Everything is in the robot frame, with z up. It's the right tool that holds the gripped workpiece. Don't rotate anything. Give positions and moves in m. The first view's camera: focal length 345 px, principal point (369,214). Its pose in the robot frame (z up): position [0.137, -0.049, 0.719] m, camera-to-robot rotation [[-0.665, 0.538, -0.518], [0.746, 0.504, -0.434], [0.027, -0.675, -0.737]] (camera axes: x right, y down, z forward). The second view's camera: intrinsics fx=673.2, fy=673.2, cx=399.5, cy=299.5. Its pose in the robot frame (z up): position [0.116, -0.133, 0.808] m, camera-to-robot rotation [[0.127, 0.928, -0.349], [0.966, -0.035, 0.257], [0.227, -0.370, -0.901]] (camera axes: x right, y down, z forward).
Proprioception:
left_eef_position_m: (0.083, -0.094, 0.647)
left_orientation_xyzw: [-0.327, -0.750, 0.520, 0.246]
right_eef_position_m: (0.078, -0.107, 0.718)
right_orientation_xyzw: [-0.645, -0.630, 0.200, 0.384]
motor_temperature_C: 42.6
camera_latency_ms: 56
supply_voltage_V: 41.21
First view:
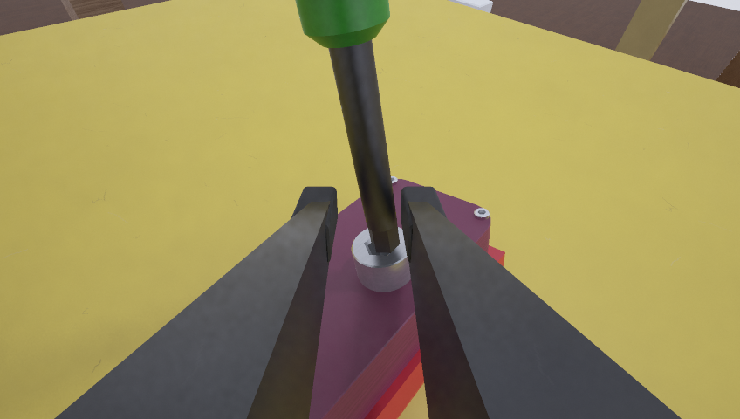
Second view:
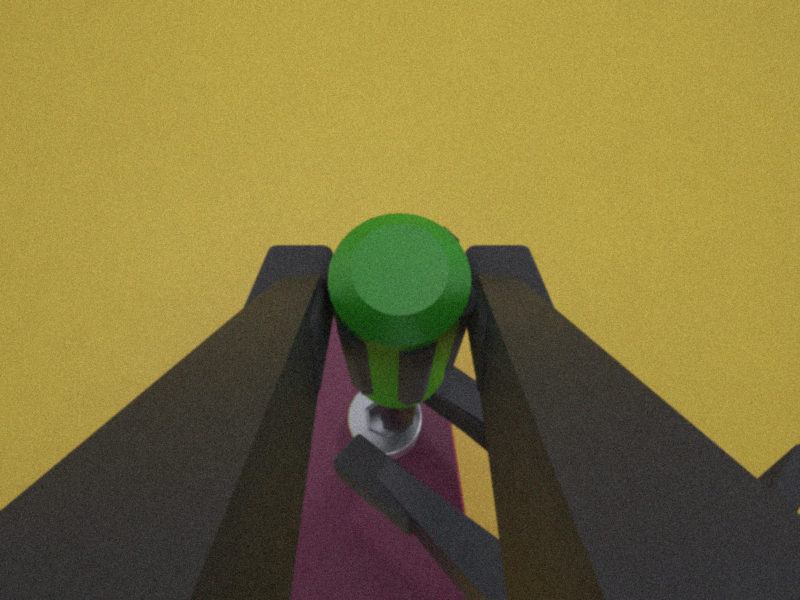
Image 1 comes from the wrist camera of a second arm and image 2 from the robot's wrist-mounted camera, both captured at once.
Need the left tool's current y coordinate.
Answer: -0.094 m
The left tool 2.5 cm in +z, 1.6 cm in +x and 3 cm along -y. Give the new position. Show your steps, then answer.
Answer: Now at (0.083, -0.094, 0.647)
Move by (0.016, -0.030, 0.025)
x: 0.083 + 0.016 = 0.099
y: -0.094 - 0.030 = -0.124
z: 0.647 + 0.025 = 0.672
Answer: (0.099, -0.124, 0.672)
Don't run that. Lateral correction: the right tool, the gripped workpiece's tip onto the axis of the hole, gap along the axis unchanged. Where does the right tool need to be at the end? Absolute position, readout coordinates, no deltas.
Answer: (0.077, -0.110, 0.717)
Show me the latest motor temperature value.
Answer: 42.6 C
